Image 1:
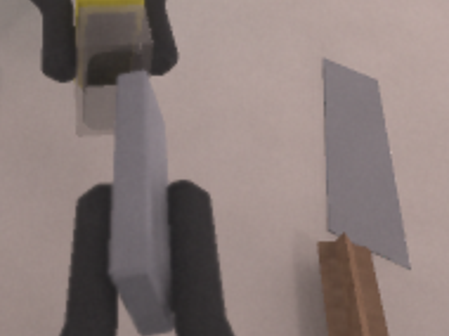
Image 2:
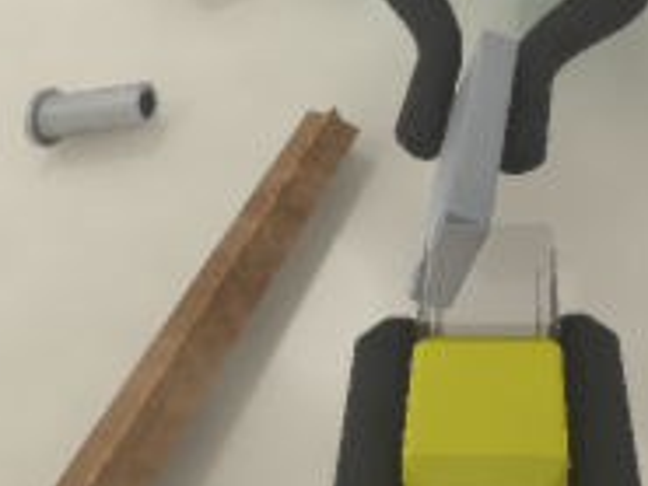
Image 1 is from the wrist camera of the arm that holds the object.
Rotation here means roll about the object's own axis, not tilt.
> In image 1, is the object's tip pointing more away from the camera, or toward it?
away
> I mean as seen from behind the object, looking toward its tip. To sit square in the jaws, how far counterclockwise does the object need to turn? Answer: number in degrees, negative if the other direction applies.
-13
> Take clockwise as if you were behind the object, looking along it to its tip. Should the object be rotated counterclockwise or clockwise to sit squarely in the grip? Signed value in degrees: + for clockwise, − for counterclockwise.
13
